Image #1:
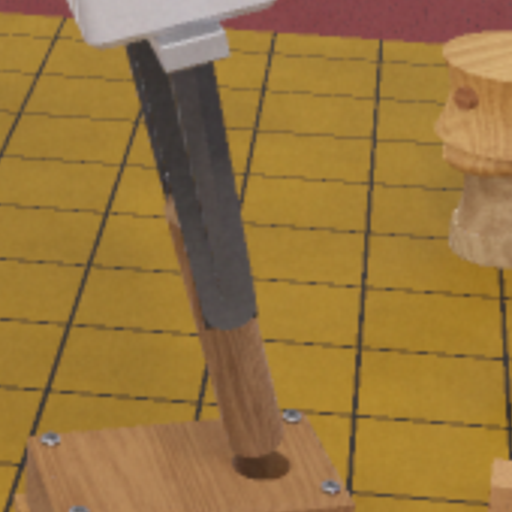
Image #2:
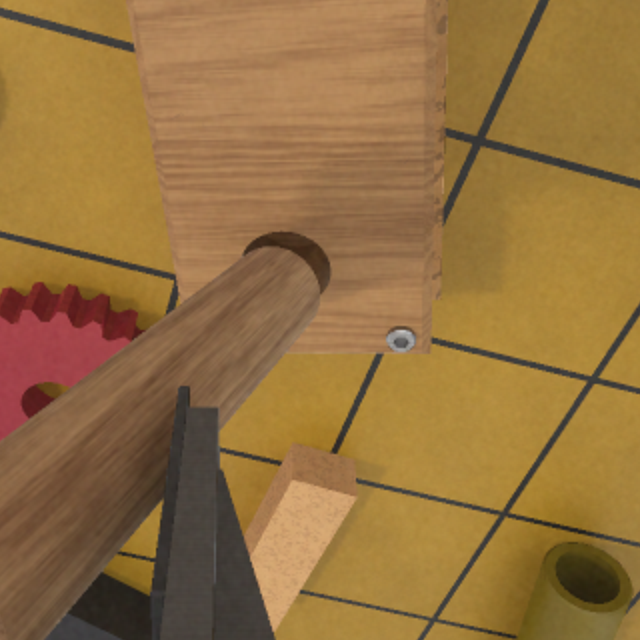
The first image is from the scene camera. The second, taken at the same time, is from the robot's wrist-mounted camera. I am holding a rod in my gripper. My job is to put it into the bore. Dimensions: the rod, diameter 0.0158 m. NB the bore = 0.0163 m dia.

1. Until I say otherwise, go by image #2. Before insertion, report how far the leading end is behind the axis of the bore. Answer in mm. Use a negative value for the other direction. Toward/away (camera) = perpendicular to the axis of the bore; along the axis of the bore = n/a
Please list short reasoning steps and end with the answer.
Image #2: leading end at [274, 292], bore at [285, 270]
Image #1: leading end at [255, 434], bore at [260, 464]
Let g be the gap along the axis, d the offset away from image #2's camera, and s the offset to the right in image #2
s ≈ -1.1 mm
In image #2 it looks 3.9 mm out along the axis: 0.58 g + 0.81 d = 3.9
In image #1 it looks 7.7 mm out along the axis: 0.83 g + 0.06 d + 0.55 s = 7.7
Solving: g = 10.2 mm, d = -2.5 mm
=> -2.5
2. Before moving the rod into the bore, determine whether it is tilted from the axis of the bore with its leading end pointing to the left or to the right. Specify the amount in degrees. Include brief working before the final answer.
Leading end at [274, 292]
50 mm back along its center line: [136, 423]
If it were straight, that would be at [229, 538]
The difference has a component of 108.8 px to the left
At about 8.45 px/mm, that's 108.8 / 8.45 = 12.9 mm
Its tail end leans asin(12.9 / 50) = 15° that way, so its leading end points to the right
=> 15 deg right
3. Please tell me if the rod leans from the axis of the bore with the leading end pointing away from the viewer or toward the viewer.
Away
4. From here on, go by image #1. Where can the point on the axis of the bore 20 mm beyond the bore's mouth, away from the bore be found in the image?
[266, 401]
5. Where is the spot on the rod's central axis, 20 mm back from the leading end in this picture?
[242, 385]
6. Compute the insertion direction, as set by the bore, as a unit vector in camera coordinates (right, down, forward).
[-0.07, 0.85, 0.52]
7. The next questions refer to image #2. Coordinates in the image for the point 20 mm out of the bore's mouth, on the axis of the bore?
[272, 341]
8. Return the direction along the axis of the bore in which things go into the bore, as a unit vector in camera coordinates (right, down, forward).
[0.14, -0.56, 0.82]
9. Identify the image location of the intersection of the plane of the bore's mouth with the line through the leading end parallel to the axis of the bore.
[280, 258]
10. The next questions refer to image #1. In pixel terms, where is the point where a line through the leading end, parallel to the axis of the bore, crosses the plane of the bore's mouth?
[252, 465]
